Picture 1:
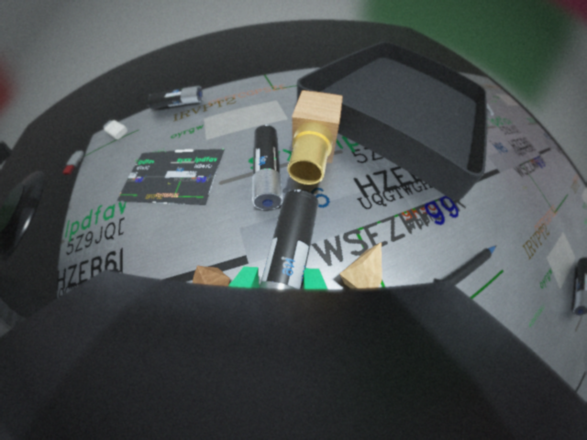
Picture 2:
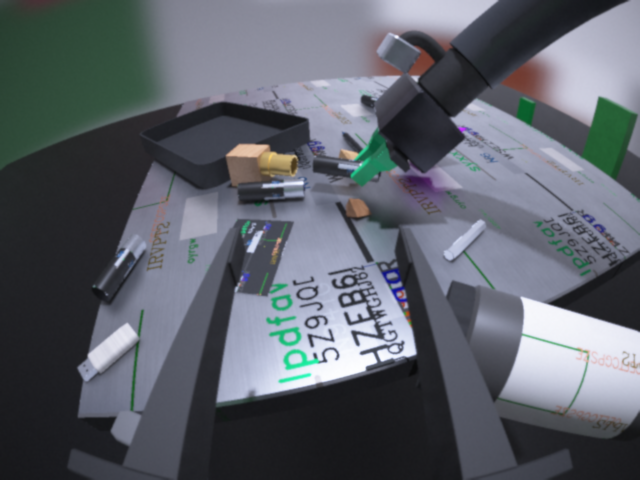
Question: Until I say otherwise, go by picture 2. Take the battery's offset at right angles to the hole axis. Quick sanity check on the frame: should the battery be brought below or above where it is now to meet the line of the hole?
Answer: Below

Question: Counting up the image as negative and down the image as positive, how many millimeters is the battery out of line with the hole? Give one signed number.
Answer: -4.0 mm

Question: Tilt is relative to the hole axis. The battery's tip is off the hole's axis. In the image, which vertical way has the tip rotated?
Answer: Up

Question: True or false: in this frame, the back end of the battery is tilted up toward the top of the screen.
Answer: False

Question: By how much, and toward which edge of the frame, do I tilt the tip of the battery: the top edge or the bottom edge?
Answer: 2° toward the bottom edge
